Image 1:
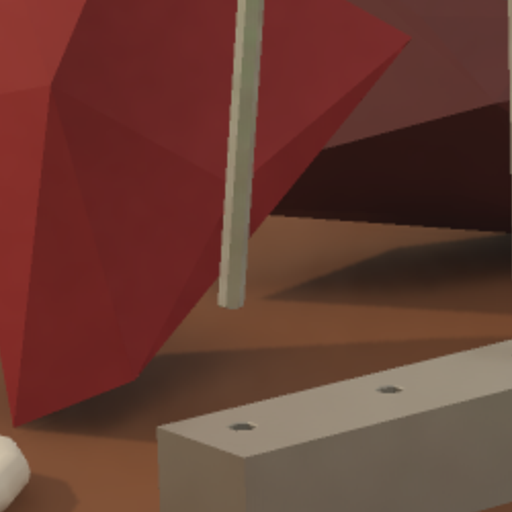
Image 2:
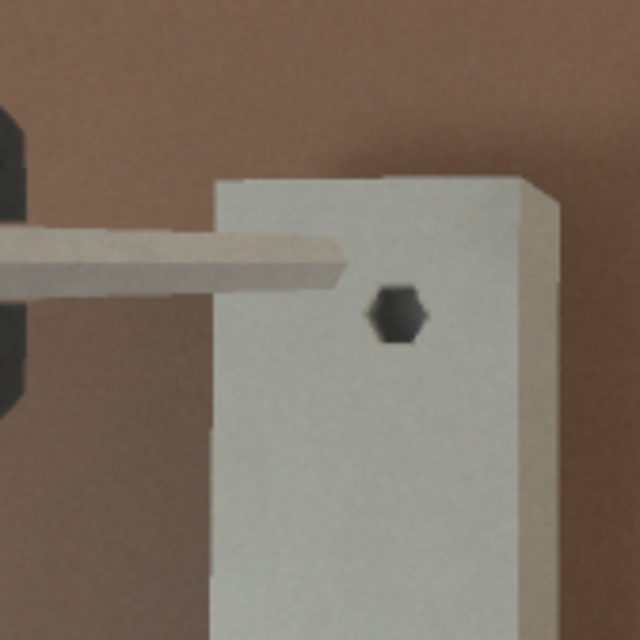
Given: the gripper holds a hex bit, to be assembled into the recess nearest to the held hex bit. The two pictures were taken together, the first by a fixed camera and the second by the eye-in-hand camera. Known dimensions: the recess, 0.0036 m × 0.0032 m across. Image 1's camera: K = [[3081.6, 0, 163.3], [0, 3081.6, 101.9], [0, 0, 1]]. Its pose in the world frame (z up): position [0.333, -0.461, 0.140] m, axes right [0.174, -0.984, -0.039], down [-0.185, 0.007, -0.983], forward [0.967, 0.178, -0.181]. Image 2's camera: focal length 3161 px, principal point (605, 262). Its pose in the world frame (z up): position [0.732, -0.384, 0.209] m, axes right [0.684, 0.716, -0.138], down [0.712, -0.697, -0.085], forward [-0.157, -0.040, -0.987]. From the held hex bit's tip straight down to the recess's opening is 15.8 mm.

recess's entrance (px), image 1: (242, 426)
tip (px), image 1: (230, 306)
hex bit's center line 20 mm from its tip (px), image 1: (241, 146)
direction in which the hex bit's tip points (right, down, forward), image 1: [-0.06, 0.98, 0.17]
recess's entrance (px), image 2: (395, 315)
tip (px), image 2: (319, 262)
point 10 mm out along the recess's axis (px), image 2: (357, 302)
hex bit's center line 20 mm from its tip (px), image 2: (198, 262)
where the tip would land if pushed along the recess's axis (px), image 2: (382, 286)
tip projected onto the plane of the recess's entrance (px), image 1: (235, 430)

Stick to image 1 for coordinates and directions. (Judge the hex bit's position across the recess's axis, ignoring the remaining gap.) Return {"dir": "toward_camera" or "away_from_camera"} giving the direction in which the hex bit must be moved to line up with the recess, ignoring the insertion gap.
{"dir": "away_from_camera"}

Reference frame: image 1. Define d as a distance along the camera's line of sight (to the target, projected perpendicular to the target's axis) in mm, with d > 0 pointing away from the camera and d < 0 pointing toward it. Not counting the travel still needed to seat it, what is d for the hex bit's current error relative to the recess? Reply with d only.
-2

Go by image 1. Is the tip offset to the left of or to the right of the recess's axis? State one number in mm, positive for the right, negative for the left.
-1

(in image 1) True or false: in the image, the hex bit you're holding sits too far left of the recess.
True

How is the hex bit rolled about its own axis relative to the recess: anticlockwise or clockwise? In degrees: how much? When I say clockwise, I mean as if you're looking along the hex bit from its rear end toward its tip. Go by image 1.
clockwise, 1 degree

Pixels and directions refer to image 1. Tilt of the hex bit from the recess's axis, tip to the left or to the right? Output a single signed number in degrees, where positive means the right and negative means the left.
-6

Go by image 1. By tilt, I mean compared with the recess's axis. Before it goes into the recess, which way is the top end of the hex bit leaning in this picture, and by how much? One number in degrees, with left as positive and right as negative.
-6°
